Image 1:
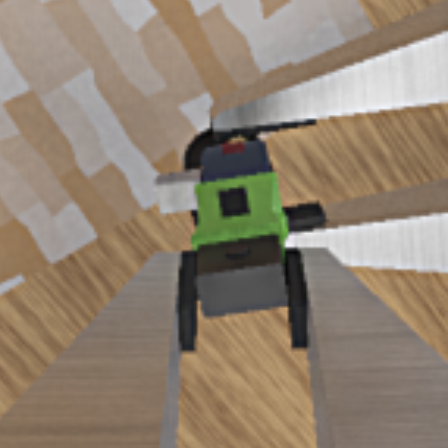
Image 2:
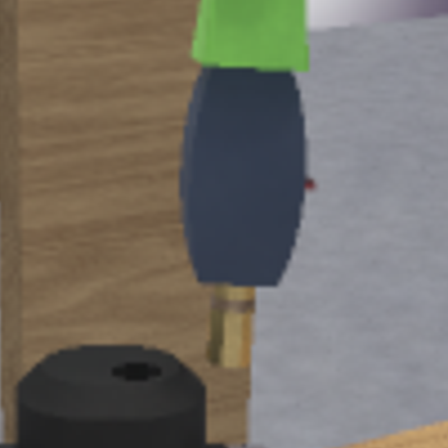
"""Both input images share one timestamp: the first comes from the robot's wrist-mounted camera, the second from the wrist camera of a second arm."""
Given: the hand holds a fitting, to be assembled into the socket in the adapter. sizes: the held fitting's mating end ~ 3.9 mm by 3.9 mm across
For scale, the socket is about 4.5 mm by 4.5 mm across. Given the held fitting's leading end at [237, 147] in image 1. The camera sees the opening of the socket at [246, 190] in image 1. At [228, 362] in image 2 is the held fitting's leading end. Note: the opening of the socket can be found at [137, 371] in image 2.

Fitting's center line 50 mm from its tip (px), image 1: [241, 267]
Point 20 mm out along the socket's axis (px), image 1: [261, 239]
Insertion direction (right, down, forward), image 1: [-0.12, -0.32, 0.94]
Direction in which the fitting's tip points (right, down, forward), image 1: [-0.01, -0.28, 0.96]
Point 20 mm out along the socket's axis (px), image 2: [137, 158]
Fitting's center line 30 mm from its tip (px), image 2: [250, 36]
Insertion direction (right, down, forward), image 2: [0.01, 0.96, 0.28]
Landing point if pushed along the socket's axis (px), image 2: [228, 369]
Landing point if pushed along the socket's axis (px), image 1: [237, 146]
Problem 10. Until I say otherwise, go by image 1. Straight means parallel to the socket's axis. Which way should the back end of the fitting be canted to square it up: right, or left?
It should be canted right.
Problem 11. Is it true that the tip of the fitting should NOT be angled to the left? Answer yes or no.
no
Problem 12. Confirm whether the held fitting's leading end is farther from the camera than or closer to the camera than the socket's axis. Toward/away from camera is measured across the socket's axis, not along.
Closer
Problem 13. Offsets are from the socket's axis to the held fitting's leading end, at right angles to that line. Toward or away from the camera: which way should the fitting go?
Away from the camera
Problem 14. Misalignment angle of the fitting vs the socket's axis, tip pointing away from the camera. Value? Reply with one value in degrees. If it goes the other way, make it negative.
4.2
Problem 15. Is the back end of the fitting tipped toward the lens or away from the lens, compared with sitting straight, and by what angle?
Toward the lens, 4.2°
